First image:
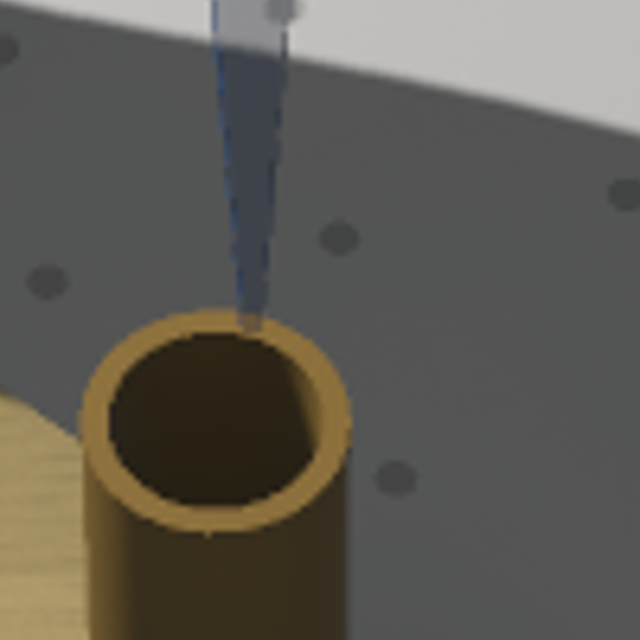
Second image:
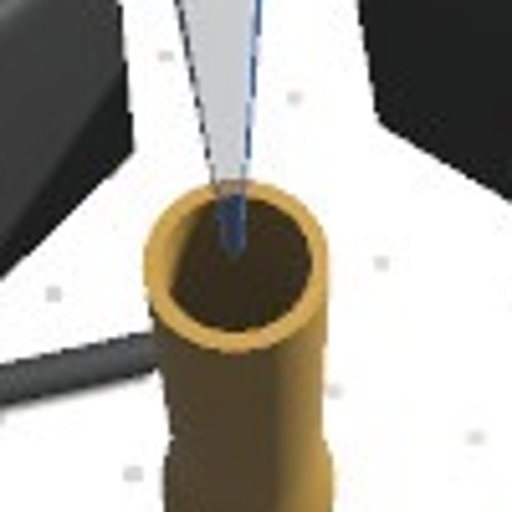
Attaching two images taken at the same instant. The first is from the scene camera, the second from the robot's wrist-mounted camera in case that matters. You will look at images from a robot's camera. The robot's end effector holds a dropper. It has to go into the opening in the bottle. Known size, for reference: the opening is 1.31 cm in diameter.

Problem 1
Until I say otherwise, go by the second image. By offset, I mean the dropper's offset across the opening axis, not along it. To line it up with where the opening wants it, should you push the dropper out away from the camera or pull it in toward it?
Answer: Push out
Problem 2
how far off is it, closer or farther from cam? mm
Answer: closer, 3 mm
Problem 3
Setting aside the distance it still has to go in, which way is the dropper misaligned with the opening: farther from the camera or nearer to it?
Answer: Nearer
